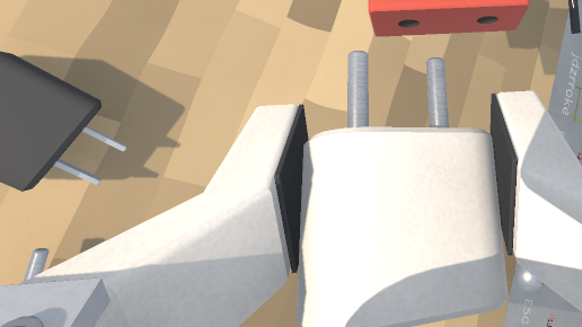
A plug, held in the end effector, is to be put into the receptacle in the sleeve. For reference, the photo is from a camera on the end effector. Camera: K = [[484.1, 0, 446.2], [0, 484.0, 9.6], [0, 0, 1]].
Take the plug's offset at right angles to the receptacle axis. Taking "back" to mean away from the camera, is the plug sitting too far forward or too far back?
too far forward
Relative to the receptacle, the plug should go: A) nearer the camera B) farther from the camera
B
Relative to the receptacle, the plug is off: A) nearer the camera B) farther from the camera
A
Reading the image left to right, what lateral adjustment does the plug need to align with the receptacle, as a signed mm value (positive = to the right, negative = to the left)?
+12 mm
